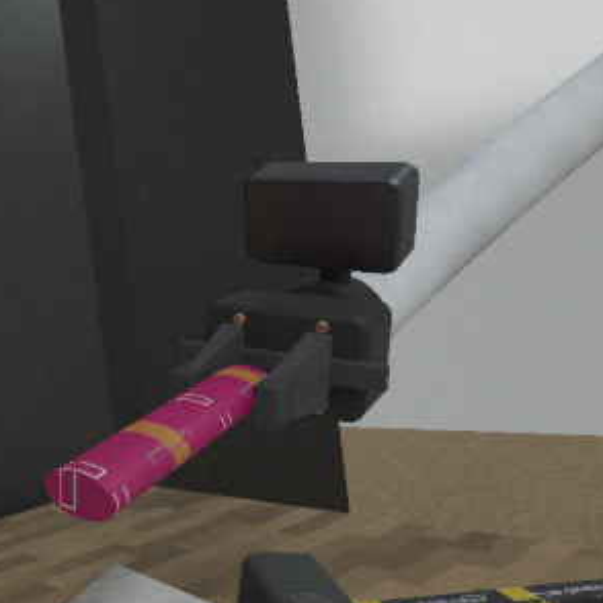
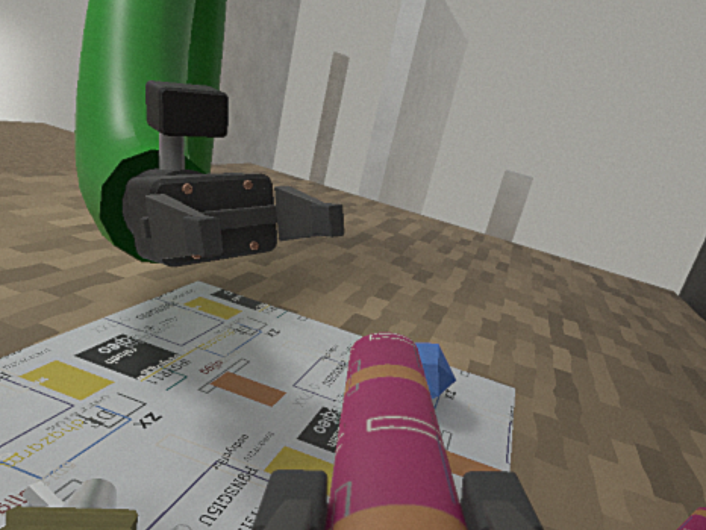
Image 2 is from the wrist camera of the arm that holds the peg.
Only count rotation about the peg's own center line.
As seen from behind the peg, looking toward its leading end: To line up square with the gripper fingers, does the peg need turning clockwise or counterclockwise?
Clockwise
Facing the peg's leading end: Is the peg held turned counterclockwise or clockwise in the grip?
Clockwise
